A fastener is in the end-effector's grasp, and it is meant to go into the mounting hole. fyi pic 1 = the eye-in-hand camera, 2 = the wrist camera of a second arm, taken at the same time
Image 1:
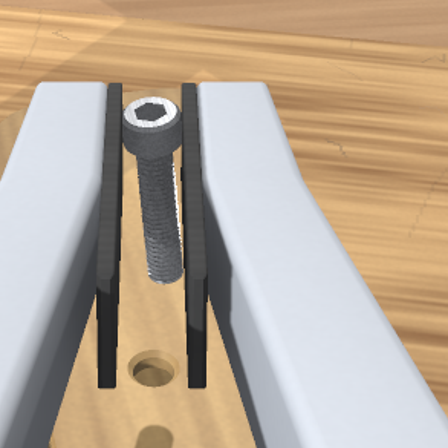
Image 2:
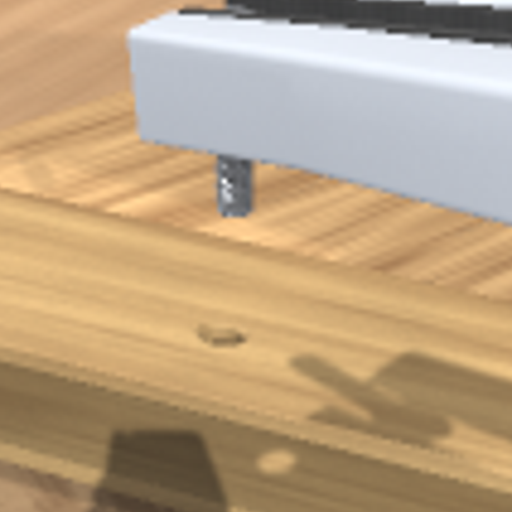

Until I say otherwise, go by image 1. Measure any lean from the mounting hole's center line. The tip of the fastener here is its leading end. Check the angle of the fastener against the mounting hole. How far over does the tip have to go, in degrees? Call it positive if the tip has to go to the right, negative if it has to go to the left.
-4°

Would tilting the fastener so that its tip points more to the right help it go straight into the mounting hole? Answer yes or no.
no

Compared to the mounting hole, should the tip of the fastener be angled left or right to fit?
Left.

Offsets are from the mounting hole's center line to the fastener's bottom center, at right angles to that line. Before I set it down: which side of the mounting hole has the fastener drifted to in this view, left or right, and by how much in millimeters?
Right, 1.3 millimeters

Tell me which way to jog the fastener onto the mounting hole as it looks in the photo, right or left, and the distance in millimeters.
Left, 1.3 millimeters
